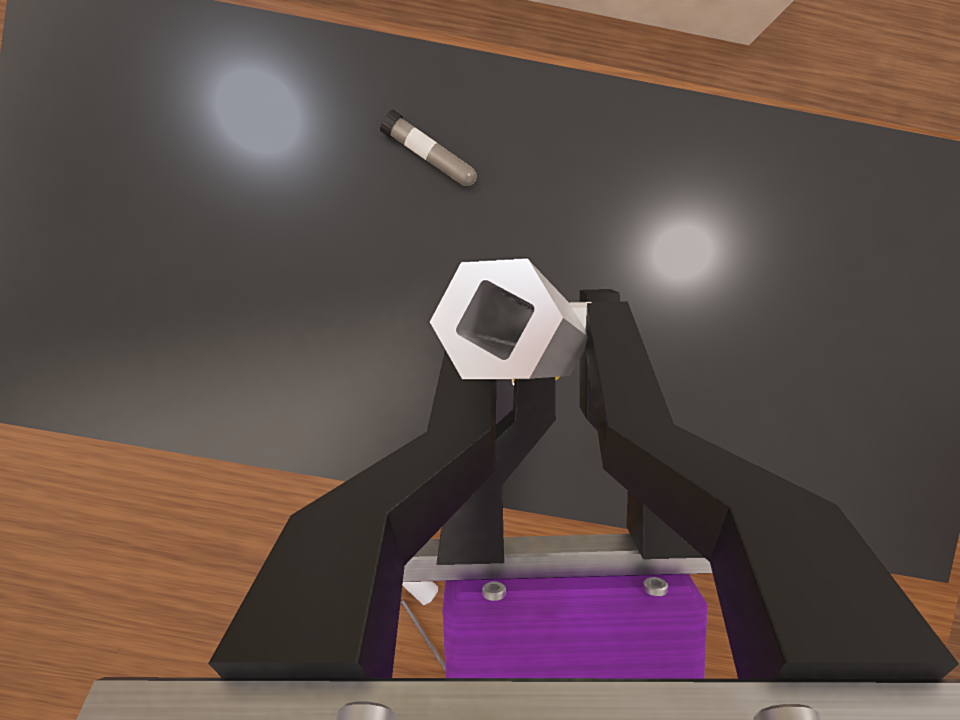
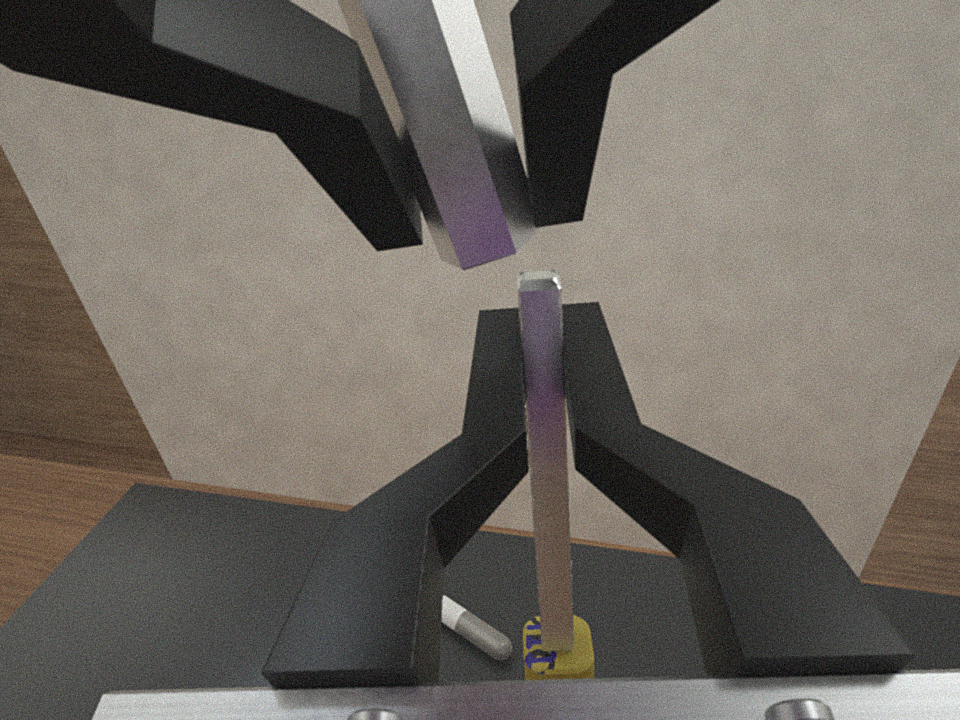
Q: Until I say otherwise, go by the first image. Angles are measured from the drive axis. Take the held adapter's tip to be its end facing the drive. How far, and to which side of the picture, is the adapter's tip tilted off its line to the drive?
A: 14° to the right
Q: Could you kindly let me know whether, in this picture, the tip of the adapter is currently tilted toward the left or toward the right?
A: The tip is tilted toward the right.
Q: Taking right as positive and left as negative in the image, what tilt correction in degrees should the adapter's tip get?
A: -14°
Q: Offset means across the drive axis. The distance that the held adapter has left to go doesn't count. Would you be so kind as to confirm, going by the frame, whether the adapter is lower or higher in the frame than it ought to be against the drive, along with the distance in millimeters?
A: Lower, 4.9 mm
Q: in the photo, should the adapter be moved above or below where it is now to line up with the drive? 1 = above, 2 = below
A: 1
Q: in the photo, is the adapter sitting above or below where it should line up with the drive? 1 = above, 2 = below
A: 2
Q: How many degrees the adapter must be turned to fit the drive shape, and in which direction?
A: 32° counterclockwise
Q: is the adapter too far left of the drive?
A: yes
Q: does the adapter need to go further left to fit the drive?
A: no
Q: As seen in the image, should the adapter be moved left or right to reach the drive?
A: Right
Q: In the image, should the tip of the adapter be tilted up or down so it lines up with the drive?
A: down
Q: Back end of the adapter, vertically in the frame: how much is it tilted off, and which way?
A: 5°, down
